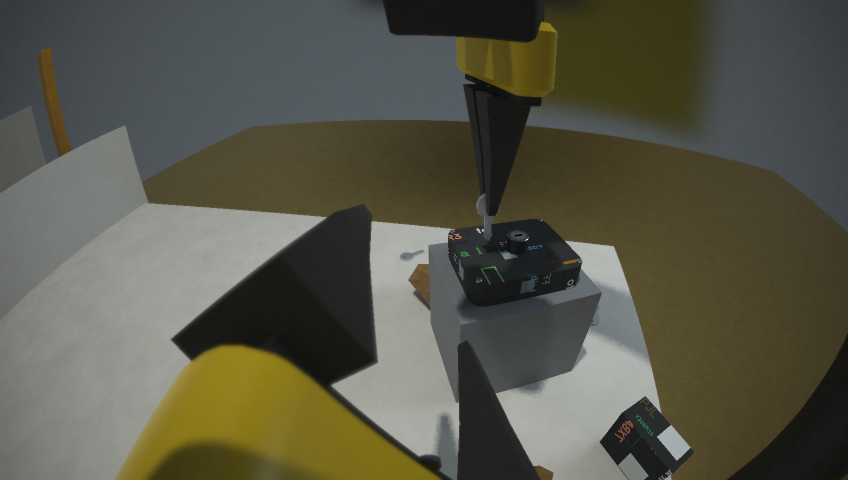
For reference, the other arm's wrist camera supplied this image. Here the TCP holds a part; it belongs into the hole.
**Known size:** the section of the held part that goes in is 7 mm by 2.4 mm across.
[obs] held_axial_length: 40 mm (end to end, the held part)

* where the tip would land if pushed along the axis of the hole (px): (488, 240)
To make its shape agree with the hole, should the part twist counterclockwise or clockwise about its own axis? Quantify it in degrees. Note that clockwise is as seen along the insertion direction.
Unclear from this view: somewhere between 31° clockwise and 23° counterclockwise. I'd look again from closer, or from another side.
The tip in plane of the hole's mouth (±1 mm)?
yes
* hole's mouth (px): (518, 235)
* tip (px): (488, 240)
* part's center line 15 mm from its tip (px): (488, 223)
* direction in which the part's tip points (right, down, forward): [0.05, 0.89, 0.46]
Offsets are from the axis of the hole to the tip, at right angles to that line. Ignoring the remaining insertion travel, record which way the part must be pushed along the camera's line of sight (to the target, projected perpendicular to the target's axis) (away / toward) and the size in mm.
Away, 13.0 mm
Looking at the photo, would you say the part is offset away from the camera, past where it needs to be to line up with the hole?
No
